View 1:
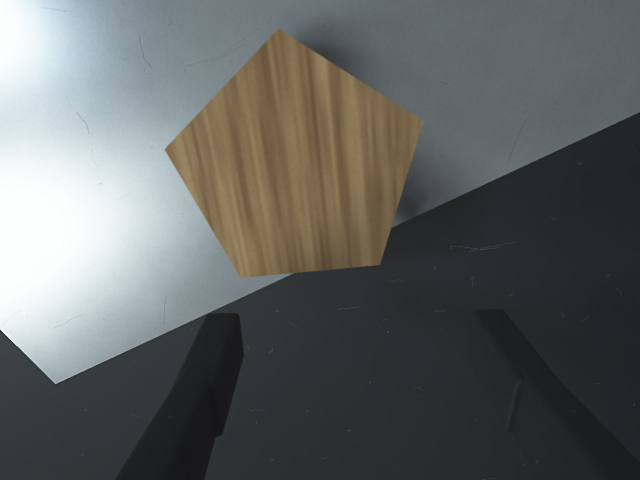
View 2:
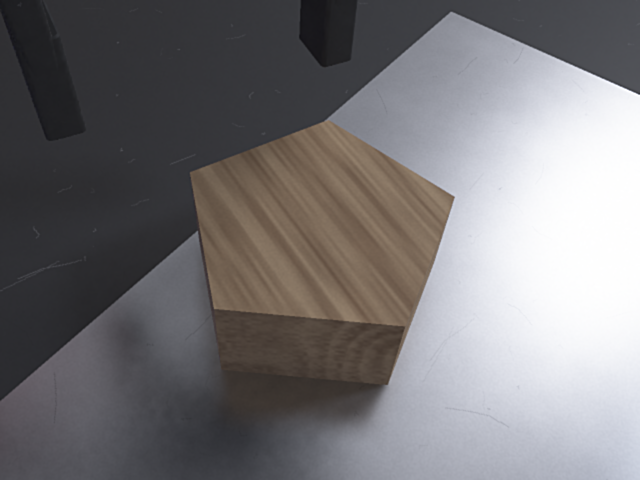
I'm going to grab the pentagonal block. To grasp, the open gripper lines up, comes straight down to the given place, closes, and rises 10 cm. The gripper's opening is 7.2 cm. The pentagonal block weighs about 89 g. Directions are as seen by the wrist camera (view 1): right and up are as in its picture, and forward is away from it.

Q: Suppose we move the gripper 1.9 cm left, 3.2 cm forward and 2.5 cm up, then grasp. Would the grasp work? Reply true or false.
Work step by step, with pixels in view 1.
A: Open fingertips: (212, 253) and (390, 250)
Their height above the table: 1.6 cm
Way in: clear.
The fingers overlap it by 1.8 cm from their tips.
Width at the pads: 5.4 cm
Once gripped, the pads press on it about 20° from head-on.
Weight: about 89 g
Center of mass: (299, 166), 3.3 cm horizontally from the middle of where it's gripped
The pads can hold that.
Answer: true

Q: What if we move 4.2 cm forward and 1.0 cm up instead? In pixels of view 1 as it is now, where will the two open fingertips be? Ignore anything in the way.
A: (262, 287) and (430, 285)

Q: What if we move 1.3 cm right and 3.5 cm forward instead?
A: (289, 314) and (464, 311)

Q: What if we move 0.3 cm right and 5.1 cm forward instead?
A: (271, 307) and (431, 305)

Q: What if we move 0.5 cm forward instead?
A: (245, 331) and (461, 328)

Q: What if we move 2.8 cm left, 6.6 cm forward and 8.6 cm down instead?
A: (212, 478) and (359, 477)

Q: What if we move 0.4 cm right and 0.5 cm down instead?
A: (254, 352) and (479, 349)

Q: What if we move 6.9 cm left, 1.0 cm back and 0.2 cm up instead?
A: (4, 337) and (246, 334)
